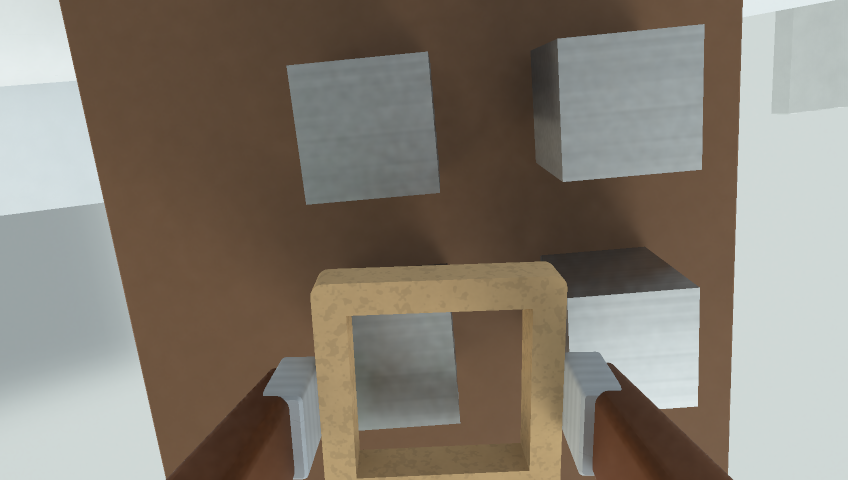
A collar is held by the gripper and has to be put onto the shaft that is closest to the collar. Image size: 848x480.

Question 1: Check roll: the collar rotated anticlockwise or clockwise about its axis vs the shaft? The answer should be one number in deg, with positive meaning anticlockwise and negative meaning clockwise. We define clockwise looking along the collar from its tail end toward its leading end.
-4

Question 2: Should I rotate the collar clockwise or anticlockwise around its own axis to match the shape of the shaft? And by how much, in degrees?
4° anticlockwise

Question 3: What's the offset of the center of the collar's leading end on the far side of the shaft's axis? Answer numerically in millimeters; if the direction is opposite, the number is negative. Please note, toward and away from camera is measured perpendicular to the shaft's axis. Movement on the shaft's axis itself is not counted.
-4.3

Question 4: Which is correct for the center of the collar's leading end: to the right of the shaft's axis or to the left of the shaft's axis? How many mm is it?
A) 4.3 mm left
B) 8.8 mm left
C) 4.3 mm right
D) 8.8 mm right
D

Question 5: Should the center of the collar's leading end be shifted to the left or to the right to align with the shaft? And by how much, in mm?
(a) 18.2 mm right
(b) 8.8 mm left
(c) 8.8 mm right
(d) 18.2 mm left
b

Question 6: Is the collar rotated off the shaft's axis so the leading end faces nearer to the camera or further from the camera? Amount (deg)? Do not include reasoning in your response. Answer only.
1° nearer

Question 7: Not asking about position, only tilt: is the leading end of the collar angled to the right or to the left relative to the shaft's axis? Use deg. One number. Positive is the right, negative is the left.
-3

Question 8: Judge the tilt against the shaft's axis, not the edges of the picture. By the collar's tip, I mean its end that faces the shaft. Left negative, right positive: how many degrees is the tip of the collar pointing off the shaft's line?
-3°

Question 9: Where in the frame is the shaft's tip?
(392, 371)

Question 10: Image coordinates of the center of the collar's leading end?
(438, 373)

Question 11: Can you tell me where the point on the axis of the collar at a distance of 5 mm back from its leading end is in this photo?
(440, 386)

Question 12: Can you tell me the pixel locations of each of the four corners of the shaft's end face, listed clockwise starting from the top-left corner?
(322, 317), (450, 307), (460, 423), (338, 432)

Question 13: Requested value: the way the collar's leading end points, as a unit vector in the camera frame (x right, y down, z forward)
[-0.03, -0.25, 0.97]

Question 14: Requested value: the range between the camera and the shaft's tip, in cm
12.1 cm

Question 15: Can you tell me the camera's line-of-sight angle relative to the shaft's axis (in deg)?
27

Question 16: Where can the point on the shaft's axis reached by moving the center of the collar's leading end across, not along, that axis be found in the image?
(389, 390)

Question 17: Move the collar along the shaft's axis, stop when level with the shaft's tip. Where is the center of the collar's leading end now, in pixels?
(438, 355)
